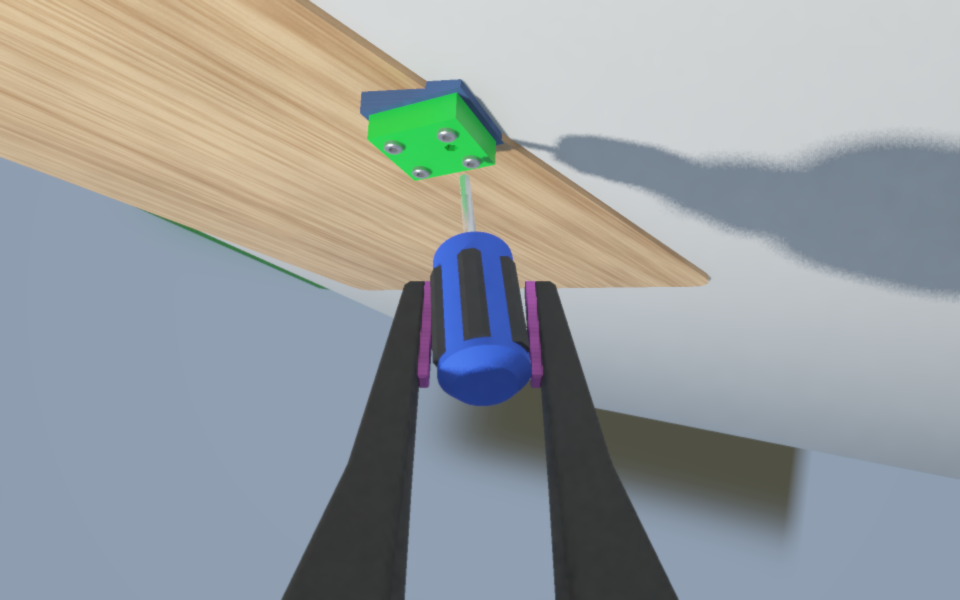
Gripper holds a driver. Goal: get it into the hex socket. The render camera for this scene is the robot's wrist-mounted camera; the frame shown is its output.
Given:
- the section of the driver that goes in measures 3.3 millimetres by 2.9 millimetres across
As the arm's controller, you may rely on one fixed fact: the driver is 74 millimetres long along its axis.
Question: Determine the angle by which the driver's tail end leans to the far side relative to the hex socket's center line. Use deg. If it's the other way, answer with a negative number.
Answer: -27
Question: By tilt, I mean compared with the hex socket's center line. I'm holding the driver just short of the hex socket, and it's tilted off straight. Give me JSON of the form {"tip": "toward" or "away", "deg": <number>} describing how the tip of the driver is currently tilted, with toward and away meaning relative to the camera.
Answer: {"tip": "away", "deg": 27}
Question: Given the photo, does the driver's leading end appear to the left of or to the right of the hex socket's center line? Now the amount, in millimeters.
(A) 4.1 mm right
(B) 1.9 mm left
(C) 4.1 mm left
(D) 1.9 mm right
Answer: A
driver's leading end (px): (464, 178)
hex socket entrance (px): (451, 148)
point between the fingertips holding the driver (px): (479, 286)
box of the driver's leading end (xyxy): [459, 173, 469, 182]
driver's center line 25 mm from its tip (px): (470, 234)
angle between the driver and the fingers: 4°
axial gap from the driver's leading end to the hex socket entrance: 9.2 mm
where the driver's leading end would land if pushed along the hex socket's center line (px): (465, 149)
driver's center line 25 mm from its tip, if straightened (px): (461, 259)
